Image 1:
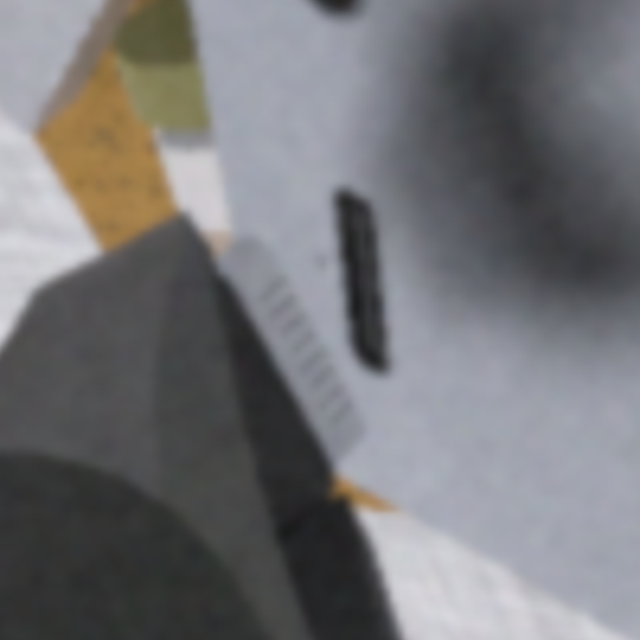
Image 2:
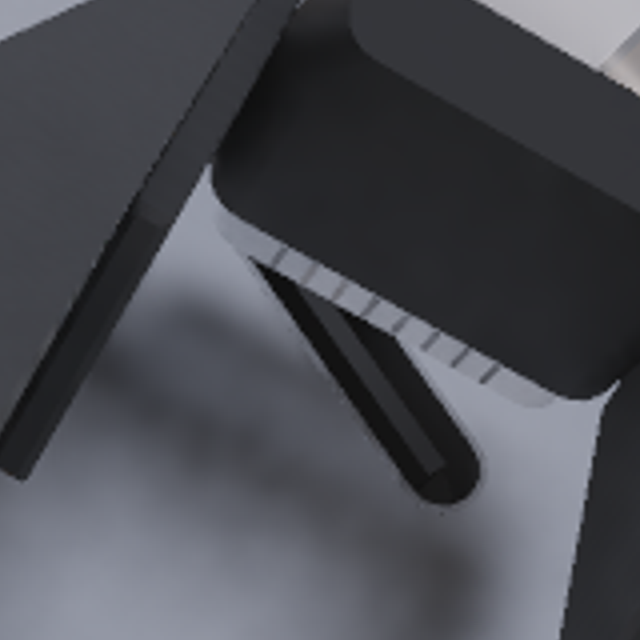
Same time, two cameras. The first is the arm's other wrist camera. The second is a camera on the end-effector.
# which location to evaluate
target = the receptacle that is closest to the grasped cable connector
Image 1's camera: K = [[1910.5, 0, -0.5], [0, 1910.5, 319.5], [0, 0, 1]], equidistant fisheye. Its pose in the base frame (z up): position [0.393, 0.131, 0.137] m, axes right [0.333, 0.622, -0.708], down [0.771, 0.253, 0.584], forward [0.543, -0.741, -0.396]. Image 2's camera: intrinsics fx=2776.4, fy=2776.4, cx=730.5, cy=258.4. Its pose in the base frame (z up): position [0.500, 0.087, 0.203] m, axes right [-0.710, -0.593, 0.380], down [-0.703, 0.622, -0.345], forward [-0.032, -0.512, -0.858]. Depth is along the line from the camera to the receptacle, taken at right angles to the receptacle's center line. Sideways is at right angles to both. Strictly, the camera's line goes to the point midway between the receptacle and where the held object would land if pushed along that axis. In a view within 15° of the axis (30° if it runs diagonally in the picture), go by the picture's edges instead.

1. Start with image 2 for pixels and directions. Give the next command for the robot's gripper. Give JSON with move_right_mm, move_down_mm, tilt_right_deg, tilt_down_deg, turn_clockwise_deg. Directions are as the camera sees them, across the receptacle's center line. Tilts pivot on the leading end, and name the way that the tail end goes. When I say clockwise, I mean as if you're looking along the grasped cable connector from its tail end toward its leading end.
{"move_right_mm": 0.0, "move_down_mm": 0.1, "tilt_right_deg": 0, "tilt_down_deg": 0, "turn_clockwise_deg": 28}
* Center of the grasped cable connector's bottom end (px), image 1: [306, 337]
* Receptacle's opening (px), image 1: [362, 285]
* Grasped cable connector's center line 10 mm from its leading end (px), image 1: [240, 397]
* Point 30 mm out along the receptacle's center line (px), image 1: [166, 466]
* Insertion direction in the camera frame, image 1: [0.71, -0.58, 0.40]
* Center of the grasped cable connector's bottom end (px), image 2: [391, 296]
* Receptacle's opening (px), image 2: [354, 342]
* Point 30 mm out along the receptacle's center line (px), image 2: [491, 176]
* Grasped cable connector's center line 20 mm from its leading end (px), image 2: [486, 181]
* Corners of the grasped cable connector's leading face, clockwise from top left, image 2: [237, 169], [574, 358], [544, 421], [202, 231]
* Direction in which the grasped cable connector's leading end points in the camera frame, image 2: [-0.38, 0.35, 0.86]
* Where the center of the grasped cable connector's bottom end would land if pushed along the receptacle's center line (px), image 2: [354, 341]
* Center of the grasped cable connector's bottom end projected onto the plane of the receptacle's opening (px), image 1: [362, 285]
